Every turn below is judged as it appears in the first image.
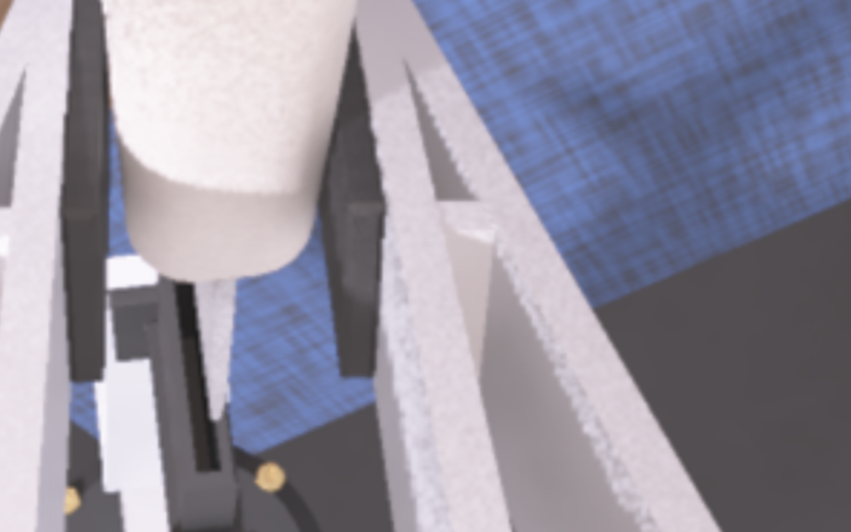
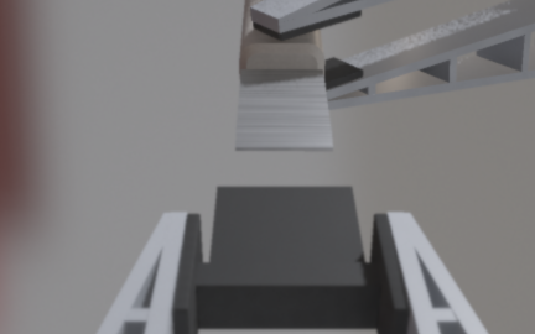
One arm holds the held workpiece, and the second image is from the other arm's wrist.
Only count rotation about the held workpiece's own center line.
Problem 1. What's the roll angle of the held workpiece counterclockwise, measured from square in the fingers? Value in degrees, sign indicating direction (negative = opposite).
6
